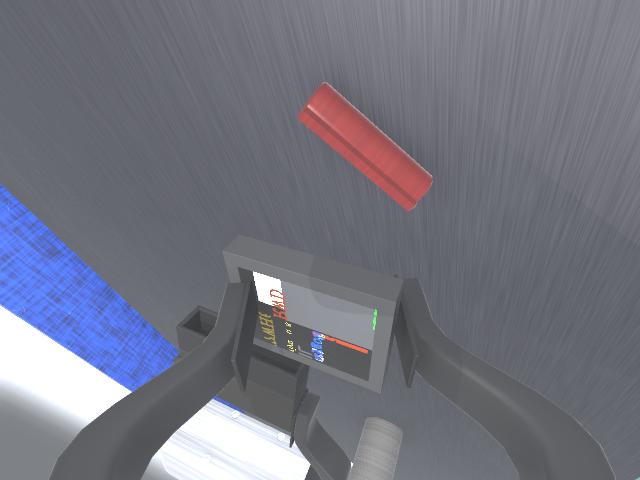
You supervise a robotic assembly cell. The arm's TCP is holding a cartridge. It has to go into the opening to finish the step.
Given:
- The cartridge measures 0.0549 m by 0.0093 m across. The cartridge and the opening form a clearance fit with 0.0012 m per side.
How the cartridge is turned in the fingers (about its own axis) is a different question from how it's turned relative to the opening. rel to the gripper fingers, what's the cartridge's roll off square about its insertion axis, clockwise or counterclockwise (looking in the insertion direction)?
clockwise
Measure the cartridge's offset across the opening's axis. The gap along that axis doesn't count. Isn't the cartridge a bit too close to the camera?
Yes
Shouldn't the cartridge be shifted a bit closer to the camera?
No
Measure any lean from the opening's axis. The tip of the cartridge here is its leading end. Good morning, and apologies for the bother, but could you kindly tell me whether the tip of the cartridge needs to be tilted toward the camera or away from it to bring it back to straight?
Toward
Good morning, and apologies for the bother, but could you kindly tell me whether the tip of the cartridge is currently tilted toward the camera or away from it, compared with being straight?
Away
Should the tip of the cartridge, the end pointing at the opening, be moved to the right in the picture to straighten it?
No
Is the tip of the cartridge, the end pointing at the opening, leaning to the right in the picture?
Yes
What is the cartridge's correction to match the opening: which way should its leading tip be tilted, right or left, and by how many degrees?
Left, 8 degrees
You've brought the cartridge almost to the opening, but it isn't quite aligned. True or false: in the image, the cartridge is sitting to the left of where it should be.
False
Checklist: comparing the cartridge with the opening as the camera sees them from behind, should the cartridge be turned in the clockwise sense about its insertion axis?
No
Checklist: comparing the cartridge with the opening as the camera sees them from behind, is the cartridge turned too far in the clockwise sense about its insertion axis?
Yes
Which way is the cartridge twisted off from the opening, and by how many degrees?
Clockwise, 2°
